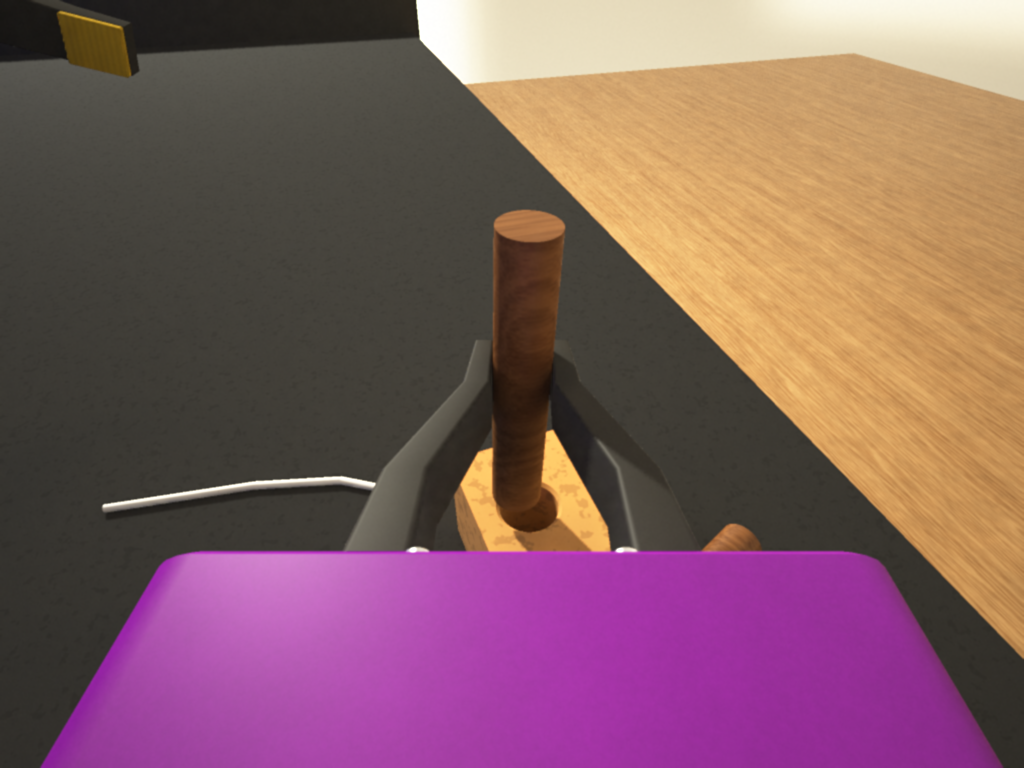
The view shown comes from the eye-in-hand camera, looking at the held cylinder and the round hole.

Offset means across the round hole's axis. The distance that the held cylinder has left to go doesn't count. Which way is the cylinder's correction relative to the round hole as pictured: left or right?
Right

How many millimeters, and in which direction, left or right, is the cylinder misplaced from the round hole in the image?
4.3 mm, left

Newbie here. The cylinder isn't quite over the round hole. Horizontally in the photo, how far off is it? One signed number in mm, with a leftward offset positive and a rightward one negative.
+4.3 mm

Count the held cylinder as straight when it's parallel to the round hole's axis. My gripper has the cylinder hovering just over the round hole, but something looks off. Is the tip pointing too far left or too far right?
Too far left.

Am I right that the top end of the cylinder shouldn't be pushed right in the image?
Yes

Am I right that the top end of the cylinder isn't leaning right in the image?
No
